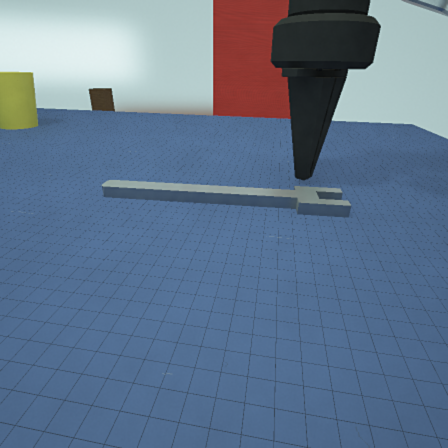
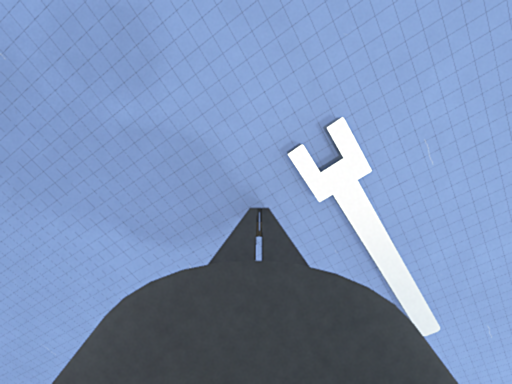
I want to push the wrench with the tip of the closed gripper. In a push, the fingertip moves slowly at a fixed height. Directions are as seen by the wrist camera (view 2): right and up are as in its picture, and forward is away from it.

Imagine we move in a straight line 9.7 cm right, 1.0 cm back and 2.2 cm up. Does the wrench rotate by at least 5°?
Yes.

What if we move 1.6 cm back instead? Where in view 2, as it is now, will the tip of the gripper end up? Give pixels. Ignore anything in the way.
[259, 216]

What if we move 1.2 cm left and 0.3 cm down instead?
[242, 218]

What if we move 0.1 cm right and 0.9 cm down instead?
[261, 226]

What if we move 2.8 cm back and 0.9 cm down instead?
[260, 235]
